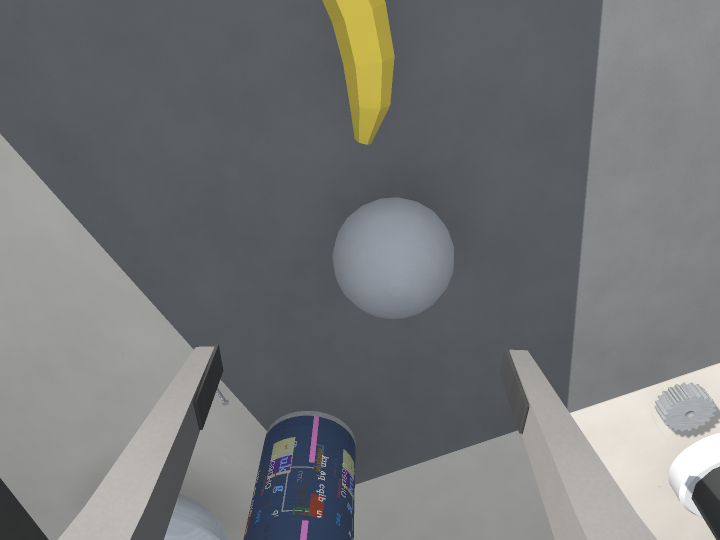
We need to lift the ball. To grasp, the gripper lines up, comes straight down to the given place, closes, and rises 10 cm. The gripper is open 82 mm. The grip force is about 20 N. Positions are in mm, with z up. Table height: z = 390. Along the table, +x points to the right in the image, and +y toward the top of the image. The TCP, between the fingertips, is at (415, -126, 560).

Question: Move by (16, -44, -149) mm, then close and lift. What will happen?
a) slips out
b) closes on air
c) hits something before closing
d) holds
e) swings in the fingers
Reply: d

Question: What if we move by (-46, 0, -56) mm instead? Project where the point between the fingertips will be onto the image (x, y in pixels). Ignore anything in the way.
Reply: (244, 262)

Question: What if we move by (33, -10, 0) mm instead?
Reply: (469, 384)

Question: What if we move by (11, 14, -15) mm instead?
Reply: (397, 292)

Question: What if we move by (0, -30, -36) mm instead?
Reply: (361, 356)

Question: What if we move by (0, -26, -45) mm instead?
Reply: (362, 334)

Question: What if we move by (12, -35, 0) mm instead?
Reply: (398, 441)

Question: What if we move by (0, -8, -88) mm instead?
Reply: (362, 242)
